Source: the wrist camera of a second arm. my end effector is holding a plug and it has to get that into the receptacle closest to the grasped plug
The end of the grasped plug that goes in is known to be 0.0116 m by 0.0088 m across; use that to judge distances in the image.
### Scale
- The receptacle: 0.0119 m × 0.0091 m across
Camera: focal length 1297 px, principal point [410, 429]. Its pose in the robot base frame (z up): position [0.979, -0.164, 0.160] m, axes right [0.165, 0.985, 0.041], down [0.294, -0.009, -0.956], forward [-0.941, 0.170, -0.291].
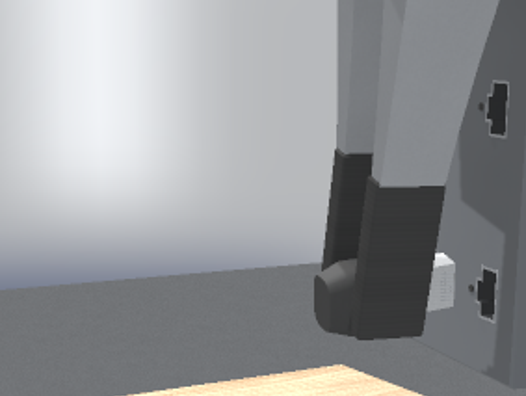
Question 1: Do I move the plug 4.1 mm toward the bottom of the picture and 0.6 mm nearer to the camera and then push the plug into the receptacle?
No. Tilt the plug's back end 7° toward the top of the picture, pivoting on its tip. Roll it 13° anticlockwise, as seen from its back end. Then make that move, and slide it straight in.
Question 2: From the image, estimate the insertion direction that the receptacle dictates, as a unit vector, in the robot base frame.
[-0.29, 0.96, 0.00]
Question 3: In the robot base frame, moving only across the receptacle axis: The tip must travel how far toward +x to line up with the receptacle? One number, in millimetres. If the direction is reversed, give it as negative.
1.4
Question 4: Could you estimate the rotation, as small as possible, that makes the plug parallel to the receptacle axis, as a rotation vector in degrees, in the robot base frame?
[-7, -2, 0]
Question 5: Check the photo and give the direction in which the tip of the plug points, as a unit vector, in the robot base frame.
[-0.29, 0.95, 0.13]
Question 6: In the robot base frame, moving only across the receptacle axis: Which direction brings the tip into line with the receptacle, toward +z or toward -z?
-z
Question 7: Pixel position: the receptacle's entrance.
[488, 294]
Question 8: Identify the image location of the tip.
[448, 279]
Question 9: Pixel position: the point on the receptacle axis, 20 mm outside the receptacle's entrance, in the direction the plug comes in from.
[416, 298]
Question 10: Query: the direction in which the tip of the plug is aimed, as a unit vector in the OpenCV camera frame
[0.89, -0.21, 0.39]
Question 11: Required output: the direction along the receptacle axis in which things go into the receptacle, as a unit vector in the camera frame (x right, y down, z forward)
[0.90, -0.09, 0.43]
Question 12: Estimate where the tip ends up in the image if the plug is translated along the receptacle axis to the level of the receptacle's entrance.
[486, 277]
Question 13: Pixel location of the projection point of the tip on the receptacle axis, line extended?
[450, 296]
